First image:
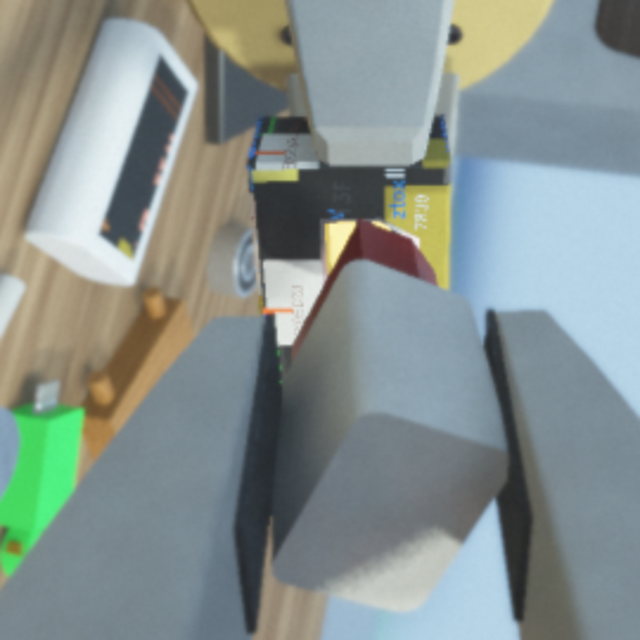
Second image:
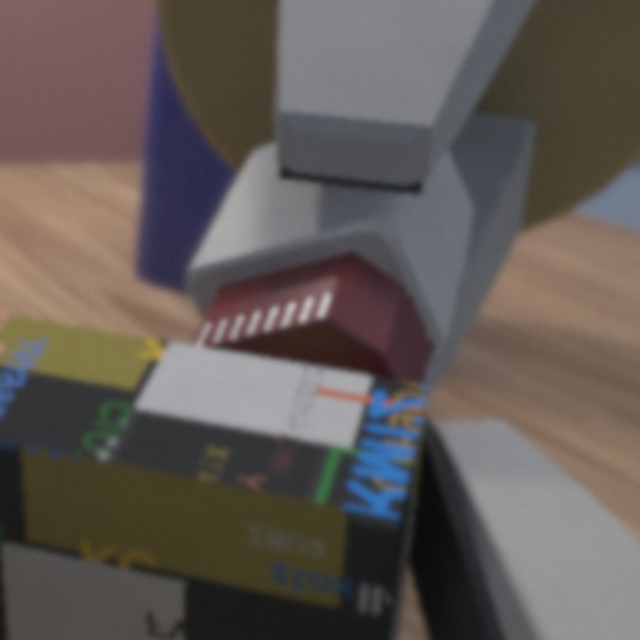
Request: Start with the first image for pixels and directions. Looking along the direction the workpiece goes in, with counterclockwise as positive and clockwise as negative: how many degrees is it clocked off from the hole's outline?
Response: -26.5°
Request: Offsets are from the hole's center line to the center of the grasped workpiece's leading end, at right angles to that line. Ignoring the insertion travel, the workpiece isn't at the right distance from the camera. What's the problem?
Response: It's too close to the camera.
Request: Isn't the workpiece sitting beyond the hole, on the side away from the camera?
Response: No
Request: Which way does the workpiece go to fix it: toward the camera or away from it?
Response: Away from the camera, 5.7 mm.
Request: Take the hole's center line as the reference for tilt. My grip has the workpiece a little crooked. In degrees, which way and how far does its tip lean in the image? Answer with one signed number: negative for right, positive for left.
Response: 3.7°
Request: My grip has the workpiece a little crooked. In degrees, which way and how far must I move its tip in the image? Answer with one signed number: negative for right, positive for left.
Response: -3.7°
